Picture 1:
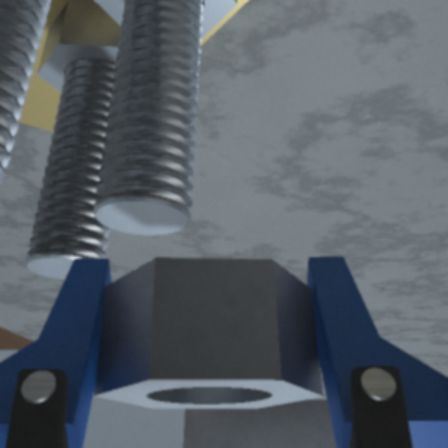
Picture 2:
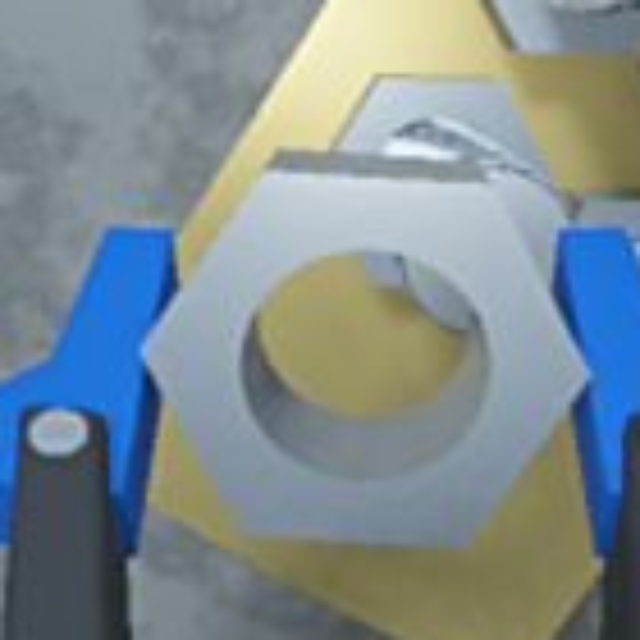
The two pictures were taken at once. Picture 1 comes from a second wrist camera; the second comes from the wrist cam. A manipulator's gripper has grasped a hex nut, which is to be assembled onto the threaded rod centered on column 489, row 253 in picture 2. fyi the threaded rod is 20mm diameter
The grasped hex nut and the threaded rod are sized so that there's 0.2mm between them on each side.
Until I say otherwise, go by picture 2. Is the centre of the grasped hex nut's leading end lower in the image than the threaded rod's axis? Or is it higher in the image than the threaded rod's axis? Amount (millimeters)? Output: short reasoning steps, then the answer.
Leading end at [365, 317], threaded rod at [489, 253]
Gap along the axis ≈ 13.2 mm
Pushed straight on, it lands at [360, 287]
Its miss has a component of 31.9 px down in the image
Scale that way ≈ 9.09 px/mm
Offset = 31.9 / 9.09 = 3.5 mm
Final answer: 3.5 mm lower
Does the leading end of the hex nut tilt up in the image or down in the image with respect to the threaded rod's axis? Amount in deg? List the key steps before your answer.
Leading end at [365, 317]
10 mm back along its center line: [365, 345]
If it were straight, that would be at [370, 344]
The difference has a component of 1.3 px down in the image
At about 10.82 px/mm, that's 1.3 / 10.82 = 0.1 mm
Its rear end leans asin(0.1 / 10) = 1° that way, so its leading end points up in the image
Final answer: 1° up
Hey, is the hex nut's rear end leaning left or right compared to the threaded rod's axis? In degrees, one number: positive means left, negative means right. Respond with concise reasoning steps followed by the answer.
Leading end at [365, 317]
10 mm back along its center line: [365, 345]
If it were straight, that would be at [370, 344]
The difference has a component of 4.5 px left
At about 11.57 px/mm, that's 4.5 / 11.57 = 0.4 mm
Its rear end leans asin(0.4 / 10) = 2° that way, so its leading end points right
Final answer: 2
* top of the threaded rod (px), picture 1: [142, 219]
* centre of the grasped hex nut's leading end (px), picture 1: [209, 286]
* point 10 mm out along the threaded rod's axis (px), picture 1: [136, 271]
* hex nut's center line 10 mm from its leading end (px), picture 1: [209, 348]
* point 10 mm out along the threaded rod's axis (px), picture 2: [504, 272]
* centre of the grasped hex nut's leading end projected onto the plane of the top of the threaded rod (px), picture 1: [211, 214]
